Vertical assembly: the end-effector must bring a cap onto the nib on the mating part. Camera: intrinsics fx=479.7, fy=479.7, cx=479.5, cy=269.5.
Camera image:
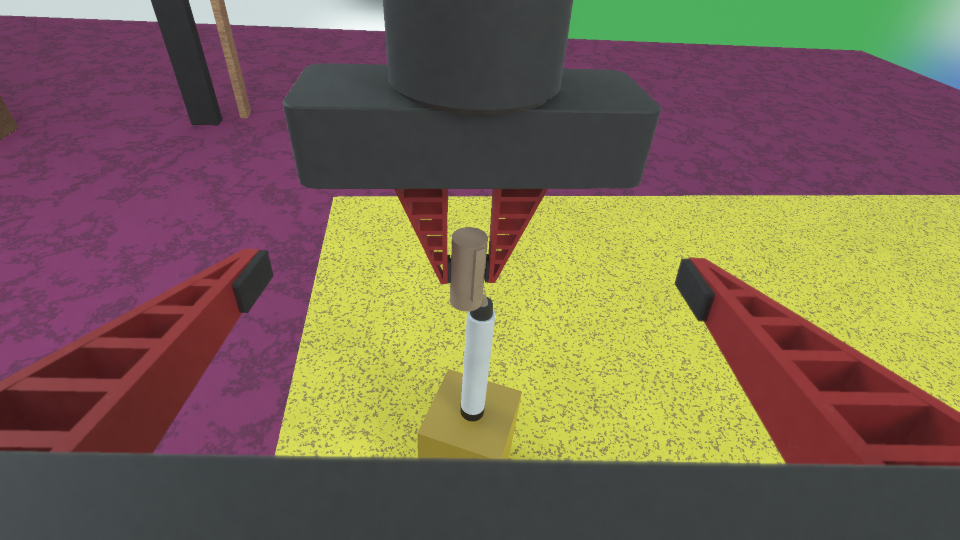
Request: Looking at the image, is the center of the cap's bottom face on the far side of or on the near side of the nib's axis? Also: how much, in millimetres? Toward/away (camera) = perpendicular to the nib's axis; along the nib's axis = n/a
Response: near side, 11.1 mm
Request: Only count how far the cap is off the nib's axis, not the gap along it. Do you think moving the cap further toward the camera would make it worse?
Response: Yes
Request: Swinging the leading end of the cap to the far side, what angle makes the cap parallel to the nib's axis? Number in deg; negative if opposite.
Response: +1
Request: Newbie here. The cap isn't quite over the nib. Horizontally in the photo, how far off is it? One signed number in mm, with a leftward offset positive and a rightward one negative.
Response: +10.1 mm
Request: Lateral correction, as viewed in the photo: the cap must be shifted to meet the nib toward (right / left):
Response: Right
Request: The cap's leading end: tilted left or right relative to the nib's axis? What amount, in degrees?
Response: 0°
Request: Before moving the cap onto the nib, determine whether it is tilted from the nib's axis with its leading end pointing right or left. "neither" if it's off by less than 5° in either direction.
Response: neither
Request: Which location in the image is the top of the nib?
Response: (482, 296)
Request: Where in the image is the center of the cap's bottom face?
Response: (465, 300)
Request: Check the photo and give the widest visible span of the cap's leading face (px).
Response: 32 px
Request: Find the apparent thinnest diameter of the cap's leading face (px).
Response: 22 px
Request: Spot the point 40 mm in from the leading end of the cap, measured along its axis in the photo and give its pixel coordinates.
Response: (469, 246)
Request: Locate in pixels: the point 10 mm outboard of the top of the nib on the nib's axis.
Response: (484, 284)
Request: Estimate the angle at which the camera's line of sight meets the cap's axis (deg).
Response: 47°
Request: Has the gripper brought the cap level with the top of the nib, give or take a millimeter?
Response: no
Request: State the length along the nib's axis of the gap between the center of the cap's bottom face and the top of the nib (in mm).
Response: 5.5 mm
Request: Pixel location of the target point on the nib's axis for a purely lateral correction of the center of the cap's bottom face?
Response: (483, 289)
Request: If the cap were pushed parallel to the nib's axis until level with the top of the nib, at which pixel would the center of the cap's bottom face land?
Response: (465, 307)
